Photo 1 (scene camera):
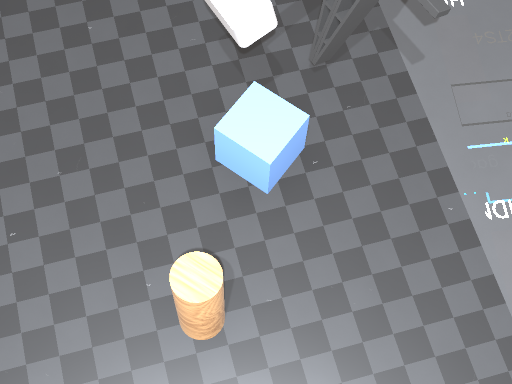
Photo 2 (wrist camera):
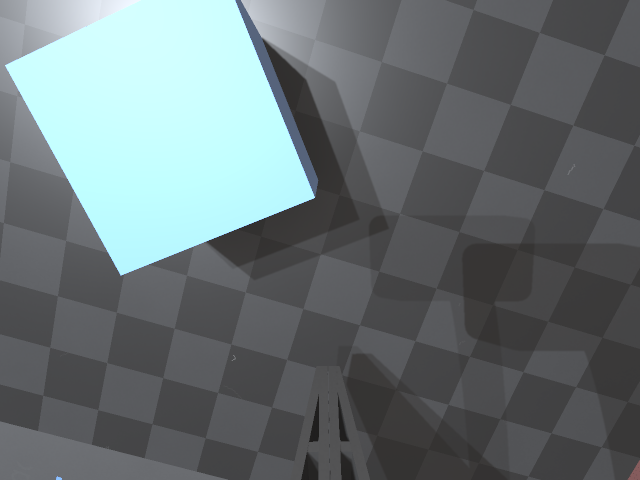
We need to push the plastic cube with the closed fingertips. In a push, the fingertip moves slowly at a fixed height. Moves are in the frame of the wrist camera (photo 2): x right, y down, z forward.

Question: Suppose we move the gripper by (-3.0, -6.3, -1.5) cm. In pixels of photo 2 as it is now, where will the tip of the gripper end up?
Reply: (218, 174)

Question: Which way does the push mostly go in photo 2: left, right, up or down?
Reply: up

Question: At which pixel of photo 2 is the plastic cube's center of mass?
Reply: (202, 137)

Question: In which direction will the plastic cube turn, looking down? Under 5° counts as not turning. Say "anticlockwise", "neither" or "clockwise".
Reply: neither
